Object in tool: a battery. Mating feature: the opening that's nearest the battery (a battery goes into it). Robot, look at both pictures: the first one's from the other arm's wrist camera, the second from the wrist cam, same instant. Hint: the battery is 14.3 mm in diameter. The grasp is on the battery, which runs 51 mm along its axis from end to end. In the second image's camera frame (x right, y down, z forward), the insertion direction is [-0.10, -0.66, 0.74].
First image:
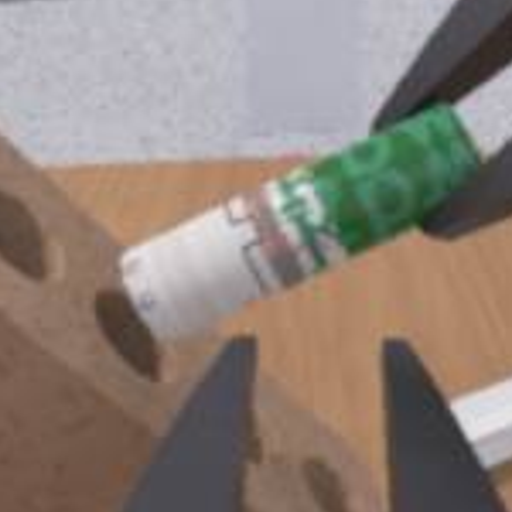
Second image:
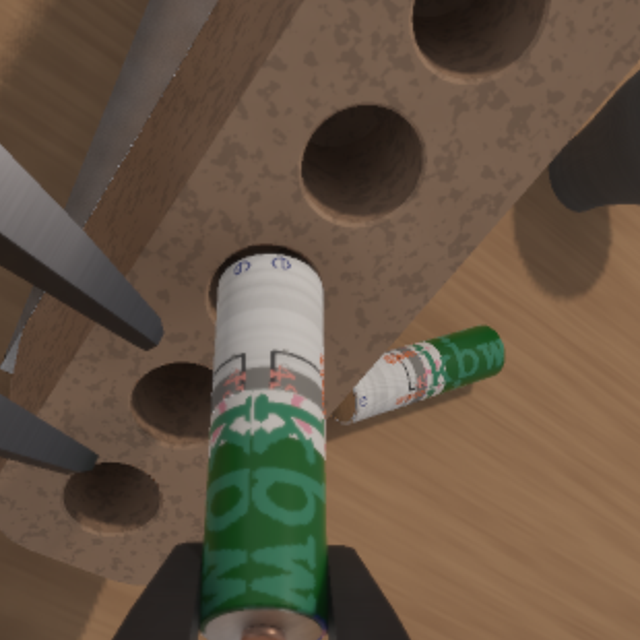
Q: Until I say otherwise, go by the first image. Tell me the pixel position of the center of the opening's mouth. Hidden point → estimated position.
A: [136, 334]
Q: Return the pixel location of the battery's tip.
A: [143, 300]
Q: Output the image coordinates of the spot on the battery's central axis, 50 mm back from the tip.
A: [466, 148]
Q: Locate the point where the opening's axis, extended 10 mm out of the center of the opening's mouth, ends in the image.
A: [184, 294]
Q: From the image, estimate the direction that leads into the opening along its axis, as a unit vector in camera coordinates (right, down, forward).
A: [-0.77, 0.60, 0.22]
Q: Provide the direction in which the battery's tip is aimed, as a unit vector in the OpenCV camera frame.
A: [-0.90, 0.43, -0.01]
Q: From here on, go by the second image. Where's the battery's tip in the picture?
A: [270, 289]
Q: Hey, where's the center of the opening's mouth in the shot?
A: [265, 297]
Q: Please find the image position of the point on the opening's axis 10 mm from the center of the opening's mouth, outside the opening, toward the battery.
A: [270, 335]
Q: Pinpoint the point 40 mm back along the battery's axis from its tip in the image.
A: [265, 551]
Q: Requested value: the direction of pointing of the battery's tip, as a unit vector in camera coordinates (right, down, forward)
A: [0.01, -0.86, 0.52]
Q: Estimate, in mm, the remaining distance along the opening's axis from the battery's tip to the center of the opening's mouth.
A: 6.2 mm
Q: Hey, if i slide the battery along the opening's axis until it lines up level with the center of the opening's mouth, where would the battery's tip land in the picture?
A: [266, 266]
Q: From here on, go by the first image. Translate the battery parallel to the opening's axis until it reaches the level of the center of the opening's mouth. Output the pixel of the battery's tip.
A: [113, 326]
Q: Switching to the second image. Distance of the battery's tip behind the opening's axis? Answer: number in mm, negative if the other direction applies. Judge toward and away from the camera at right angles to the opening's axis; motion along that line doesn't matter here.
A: -5.0
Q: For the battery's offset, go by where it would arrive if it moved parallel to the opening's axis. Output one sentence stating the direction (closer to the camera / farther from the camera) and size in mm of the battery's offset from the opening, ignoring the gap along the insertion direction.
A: The battery is 5.0 mm closer to the camera.
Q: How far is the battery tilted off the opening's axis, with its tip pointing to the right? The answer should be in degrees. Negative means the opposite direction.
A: 7.6
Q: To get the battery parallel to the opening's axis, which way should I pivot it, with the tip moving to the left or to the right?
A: left
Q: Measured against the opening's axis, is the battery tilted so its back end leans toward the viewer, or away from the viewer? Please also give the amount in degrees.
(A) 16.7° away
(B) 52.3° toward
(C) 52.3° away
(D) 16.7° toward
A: A
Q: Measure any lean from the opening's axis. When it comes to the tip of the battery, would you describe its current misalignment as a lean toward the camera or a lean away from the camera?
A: Toward
